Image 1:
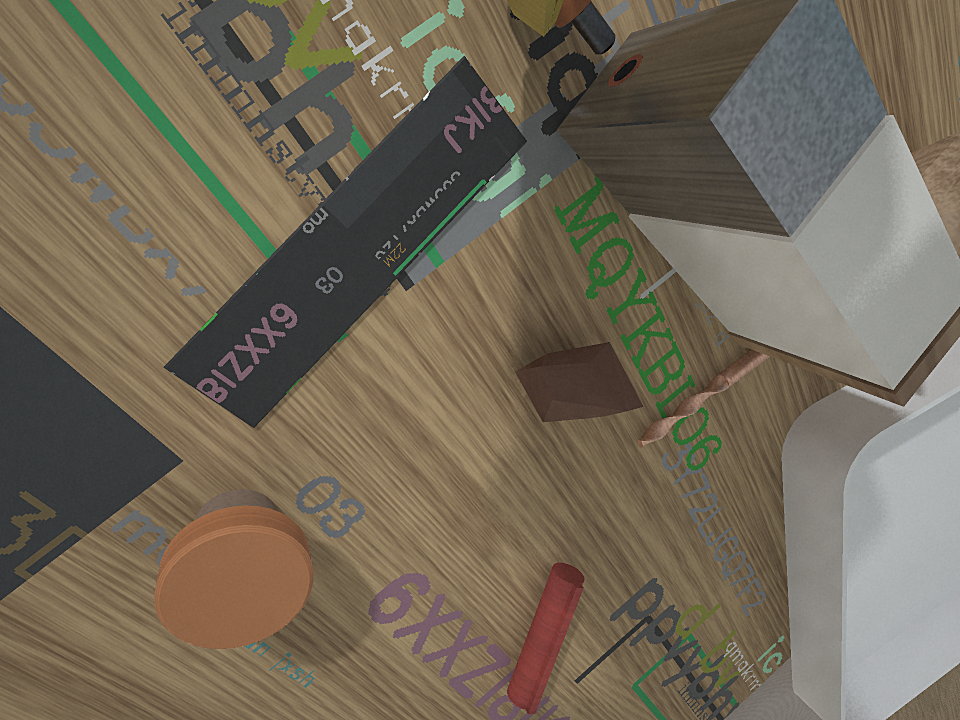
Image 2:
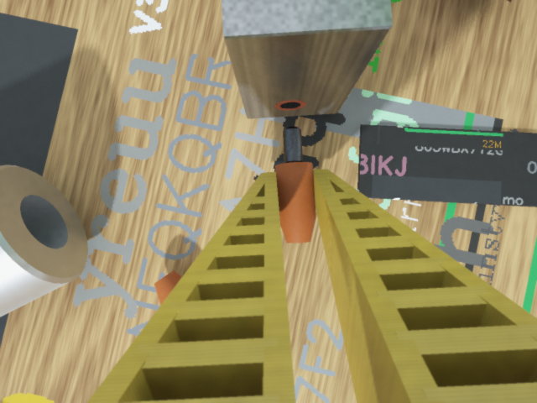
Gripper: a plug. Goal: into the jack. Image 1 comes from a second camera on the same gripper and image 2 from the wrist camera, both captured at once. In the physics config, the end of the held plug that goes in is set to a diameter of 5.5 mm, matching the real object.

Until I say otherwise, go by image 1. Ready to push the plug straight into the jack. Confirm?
Yes. It's lined up and straight, so push it straight in.
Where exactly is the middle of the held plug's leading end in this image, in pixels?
(607, 47)
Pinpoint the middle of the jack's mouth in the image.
(625, 70)
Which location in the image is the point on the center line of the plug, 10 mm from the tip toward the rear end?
(580, 10)
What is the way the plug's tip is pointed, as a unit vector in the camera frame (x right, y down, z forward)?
[0.70, 0.52, 0.49]
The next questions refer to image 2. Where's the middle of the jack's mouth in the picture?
(290, 105)
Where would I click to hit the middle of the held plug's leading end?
(291, 128)
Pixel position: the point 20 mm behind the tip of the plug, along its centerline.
(295, 195)
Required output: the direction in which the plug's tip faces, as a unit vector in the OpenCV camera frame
[-0.06, -1.00, 0.04]
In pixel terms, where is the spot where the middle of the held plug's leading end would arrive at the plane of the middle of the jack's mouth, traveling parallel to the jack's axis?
(290, 105)
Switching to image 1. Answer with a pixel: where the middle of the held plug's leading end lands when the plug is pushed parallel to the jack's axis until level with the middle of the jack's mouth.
(624, 70)
